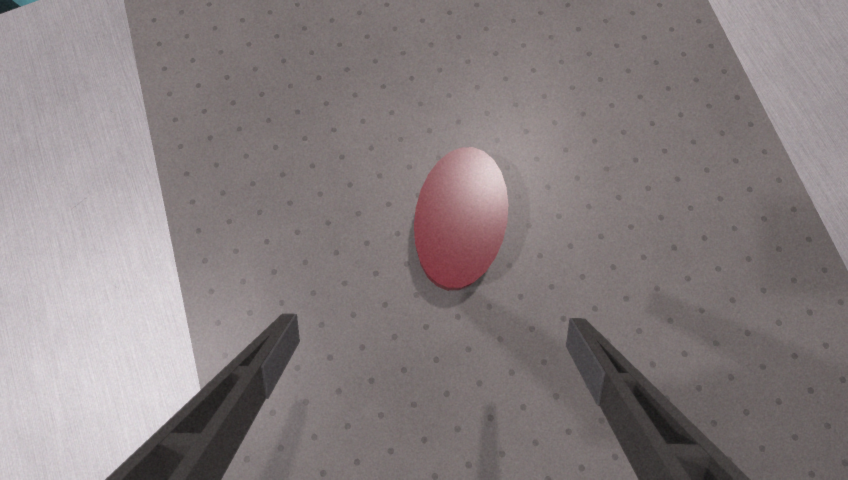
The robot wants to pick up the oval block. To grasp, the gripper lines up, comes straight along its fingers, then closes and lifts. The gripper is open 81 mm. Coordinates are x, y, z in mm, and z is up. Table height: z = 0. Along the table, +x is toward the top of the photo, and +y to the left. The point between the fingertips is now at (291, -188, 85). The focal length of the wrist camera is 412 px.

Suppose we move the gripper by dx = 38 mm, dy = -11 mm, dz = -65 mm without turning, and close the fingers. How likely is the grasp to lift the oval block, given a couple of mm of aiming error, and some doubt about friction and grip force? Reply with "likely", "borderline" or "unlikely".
borderline

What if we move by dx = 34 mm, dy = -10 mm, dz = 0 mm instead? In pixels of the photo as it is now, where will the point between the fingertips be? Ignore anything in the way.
(462, 220)
